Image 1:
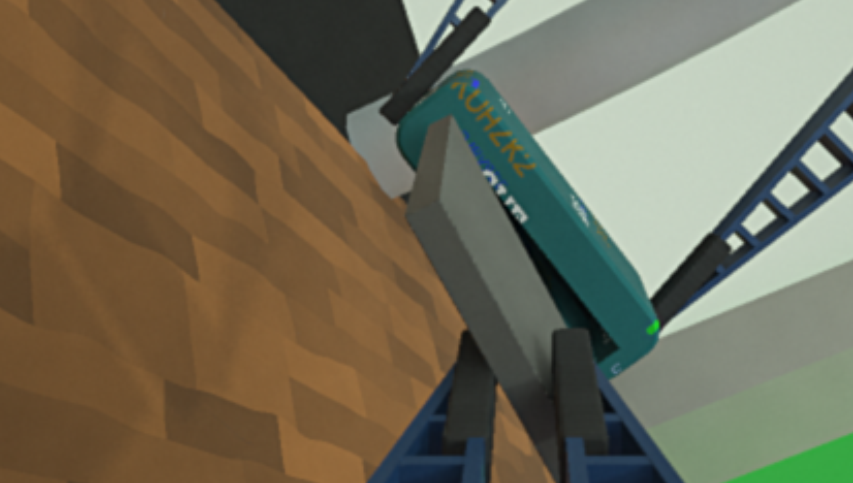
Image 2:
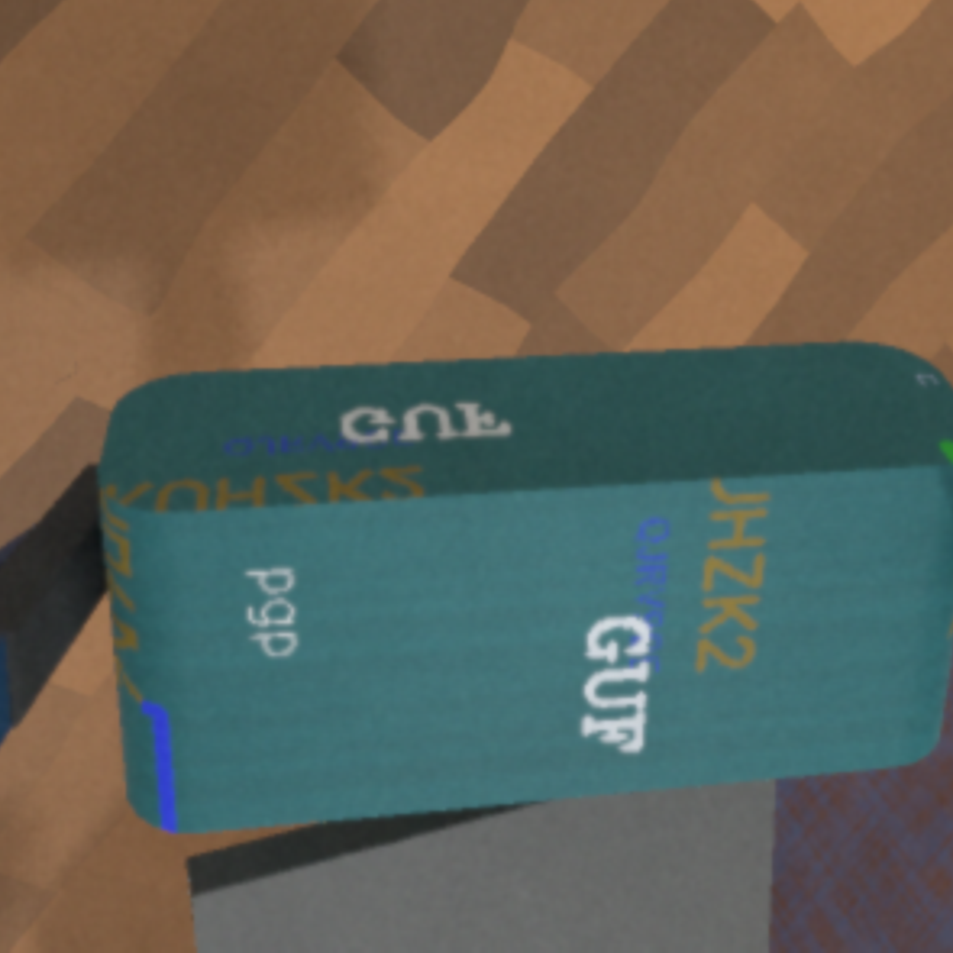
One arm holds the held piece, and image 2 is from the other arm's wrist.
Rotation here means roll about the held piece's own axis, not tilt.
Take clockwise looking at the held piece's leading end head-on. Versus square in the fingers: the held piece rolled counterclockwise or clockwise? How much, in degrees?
27 deg clockwise

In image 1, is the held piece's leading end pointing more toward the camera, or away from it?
away
